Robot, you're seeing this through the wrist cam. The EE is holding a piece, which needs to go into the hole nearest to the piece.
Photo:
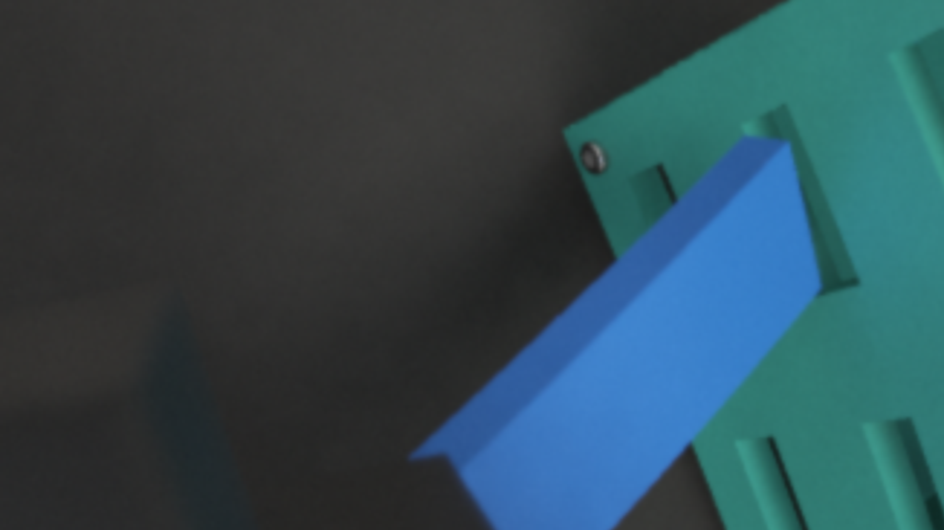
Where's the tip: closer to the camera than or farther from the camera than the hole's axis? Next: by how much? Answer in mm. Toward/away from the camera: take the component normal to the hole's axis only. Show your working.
Tip at [785, 212], hole at [800, 202]
Gap along the axis ≈ 4.5 mm
Pushed straight in, it lands at [811, 199]
Its miss has a component of 11.0 px closer to the camera
Scale that way ≈ 6.31 px/mm
Offset = 11.0 / 6.31 = 1.7 mm
Answer: 1.7 mm closer
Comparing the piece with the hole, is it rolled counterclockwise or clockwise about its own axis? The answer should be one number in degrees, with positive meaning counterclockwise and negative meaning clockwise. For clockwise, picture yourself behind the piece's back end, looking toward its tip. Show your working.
Across its tip, its midline runs from [764, 208] to [806, 216]
Matched to the hole, that would run from [769, 218] to [802, 206]
So it's rolled about 27° clockwise
Answer: -27
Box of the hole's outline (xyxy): [741, 103, 861, 297]
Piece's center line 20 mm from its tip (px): [681, 325]
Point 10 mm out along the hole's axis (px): [741, 231]
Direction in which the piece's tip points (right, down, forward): [0.69, -0.56, 0.45]
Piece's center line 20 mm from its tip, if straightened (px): [653, 276]
